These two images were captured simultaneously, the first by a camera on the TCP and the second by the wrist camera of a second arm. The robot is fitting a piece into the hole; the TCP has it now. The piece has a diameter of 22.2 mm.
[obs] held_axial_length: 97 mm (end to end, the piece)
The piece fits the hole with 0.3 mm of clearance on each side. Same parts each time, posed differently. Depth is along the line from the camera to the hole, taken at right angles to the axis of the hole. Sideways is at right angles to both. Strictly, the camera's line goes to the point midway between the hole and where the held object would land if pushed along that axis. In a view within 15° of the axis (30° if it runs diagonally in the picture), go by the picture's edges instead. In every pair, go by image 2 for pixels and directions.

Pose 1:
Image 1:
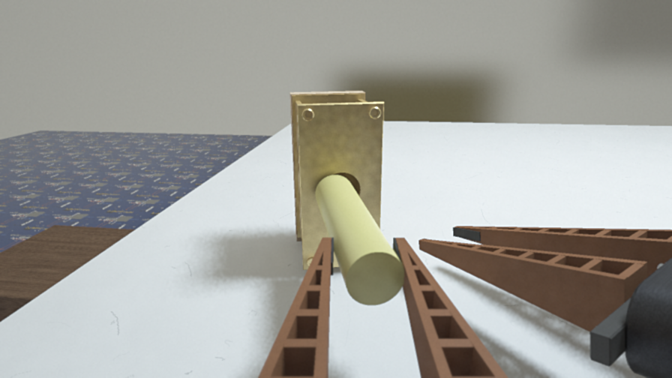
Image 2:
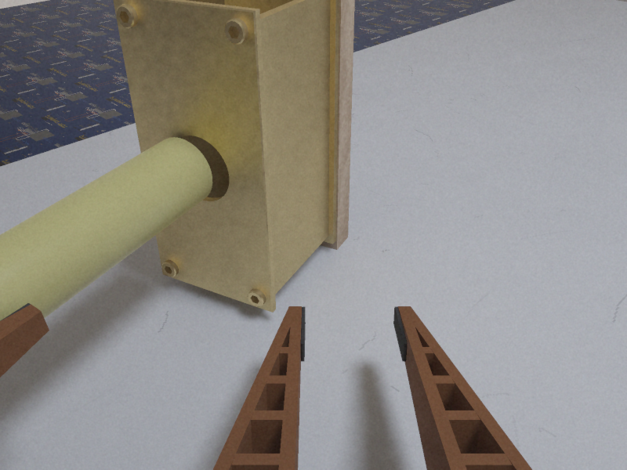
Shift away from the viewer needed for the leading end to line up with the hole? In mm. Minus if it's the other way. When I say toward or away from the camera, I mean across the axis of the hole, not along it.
-4
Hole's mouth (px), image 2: [199, 169]
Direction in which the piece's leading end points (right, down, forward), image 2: [0.46, -0.49, 0.74]
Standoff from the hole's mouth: 2 mm

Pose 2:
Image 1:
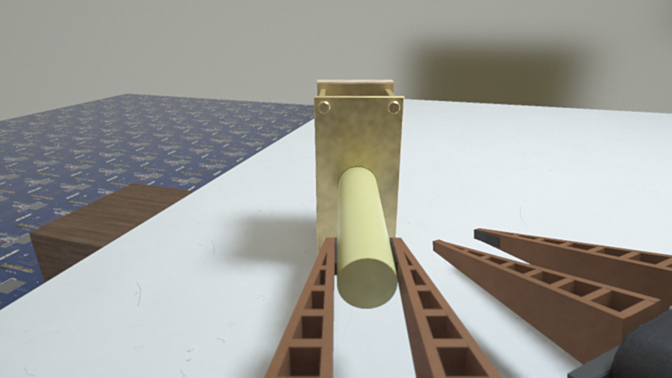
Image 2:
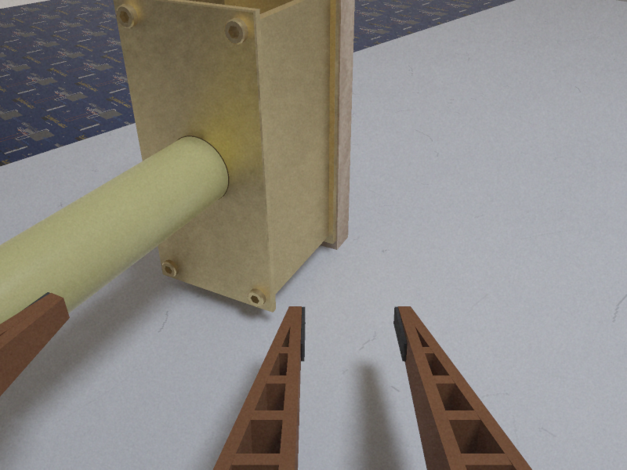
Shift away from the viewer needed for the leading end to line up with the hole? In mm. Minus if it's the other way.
0
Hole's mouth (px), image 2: [199, 169]
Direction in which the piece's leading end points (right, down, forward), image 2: [0.47, -0.49, 0.74]
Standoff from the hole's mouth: 0 mm

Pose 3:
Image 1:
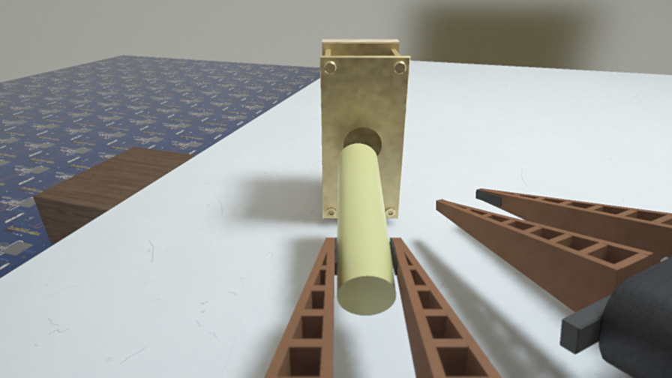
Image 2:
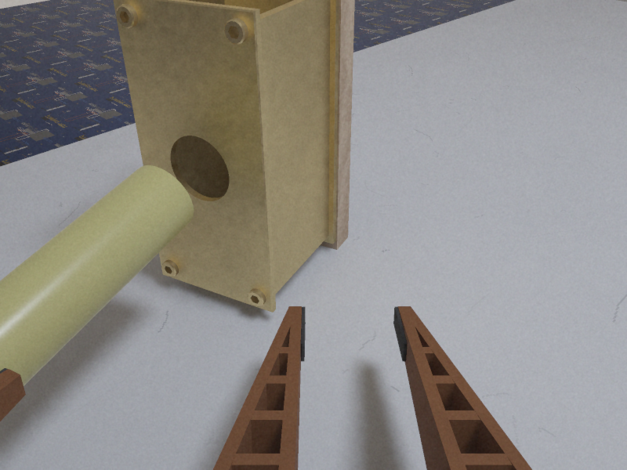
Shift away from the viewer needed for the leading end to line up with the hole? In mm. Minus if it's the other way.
-5
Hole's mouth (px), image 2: [199, 169]
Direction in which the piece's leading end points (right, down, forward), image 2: [0.46, -0.60, 0.66]
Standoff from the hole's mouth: 14 mm
